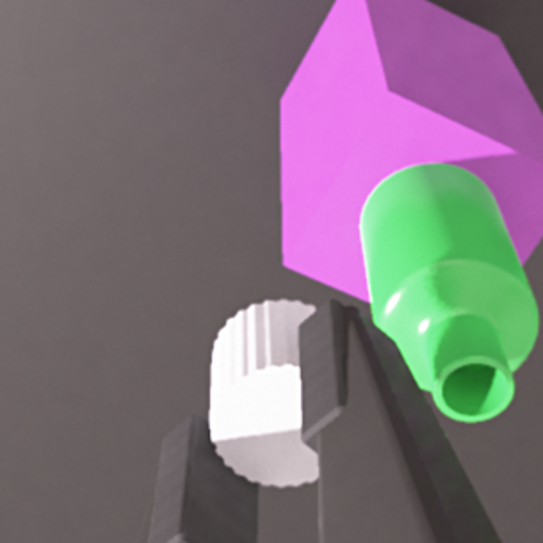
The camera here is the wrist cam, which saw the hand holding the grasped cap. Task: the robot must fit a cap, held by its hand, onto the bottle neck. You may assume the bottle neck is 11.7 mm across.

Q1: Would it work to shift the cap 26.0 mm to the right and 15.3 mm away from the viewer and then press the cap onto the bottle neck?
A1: No. Swing the cap's tail end 2° to the left and 2° away from the viewer, pivoting on its leading end. Then make that move, and guide it straight on.
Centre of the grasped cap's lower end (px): (280, 357)
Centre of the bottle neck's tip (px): (474, 390)
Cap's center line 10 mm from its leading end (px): (283, 406)
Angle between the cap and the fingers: 3°
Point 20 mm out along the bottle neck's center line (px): (503, 498)
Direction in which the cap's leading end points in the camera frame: [-0.04, -0.32, 0.95]
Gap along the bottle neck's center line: 6.5 mm
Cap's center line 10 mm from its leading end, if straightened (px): (280, 409)
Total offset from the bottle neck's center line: 30.2 mm
